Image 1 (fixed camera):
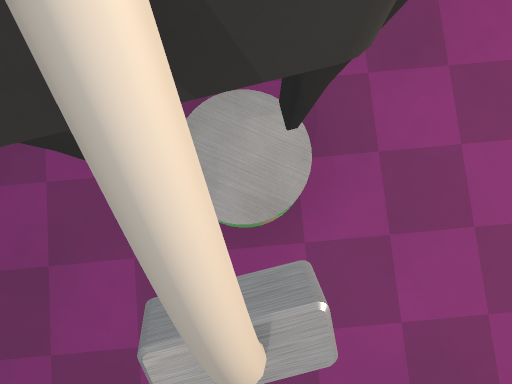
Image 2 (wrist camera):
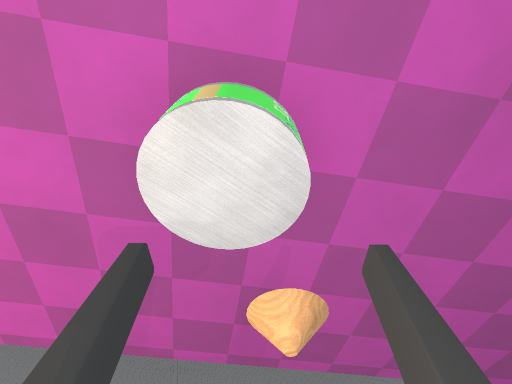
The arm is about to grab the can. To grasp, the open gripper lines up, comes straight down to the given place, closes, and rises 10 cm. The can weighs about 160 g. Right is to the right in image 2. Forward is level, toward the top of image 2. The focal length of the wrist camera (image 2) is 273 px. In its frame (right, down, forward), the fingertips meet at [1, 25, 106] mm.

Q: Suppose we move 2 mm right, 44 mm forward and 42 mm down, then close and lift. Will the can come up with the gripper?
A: No.

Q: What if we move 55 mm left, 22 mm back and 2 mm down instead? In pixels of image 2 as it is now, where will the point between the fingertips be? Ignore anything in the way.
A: [133, 288]

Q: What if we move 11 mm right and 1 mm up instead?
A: [287, 259]

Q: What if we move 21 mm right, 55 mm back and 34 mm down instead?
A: [292, 279]

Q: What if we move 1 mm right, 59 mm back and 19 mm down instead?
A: [259, 304]

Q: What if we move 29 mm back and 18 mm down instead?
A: [257, 270]

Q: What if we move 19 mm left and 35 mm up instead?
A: [190, 350]

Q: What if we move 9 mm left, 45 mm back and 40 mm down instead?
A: [242, 259]
